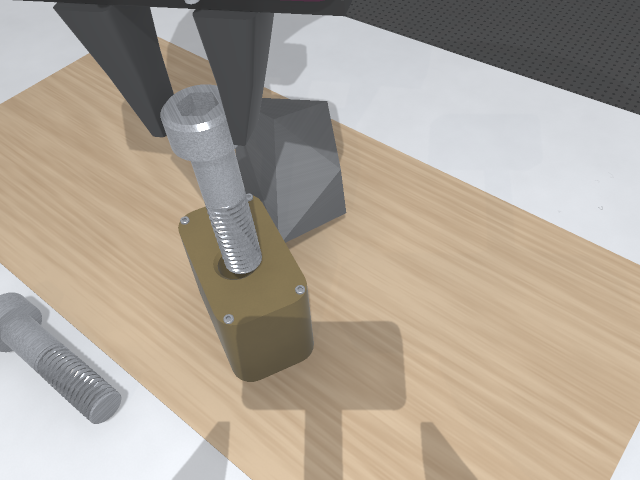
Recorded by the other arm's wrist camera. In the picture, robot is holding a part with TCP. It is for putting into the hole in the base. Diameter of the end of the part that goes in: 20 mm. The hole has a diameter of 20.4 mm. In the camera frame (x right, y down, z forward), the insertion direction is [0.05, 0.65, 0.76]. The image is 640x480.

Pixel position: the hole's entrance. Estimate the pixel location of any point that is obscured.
x=236, y=261
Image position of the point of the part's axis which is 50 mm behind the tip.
x=223, y=190
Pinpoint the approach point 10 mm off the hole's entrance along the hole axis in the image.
x=233, y=249
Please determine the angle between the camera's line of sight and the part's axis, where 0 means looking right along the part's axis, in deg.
41.7°
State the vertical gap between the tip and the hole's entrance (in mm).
4 mm
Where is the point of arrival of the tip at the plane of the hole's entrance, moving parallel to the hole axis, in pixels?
x=244, y=264
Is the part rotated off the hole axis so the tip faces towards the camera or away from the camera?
towards
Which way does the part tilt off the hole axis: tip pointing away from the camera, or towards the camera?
towards
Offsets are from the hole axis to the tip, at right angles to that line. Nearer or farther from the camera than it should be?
nearer
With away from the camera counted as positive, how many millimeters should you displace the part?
3 mm
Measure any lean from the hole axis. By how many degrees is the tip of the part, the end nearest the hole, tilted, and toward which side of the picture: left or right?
2.1° to the right
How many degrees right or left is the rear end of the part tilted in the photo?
2.1° left.
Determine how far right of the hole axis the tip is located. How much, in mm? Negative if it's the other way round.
4
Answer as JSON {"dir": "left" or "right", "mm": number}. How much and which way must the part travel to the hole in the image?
{"dir": "left", "mm": 4}
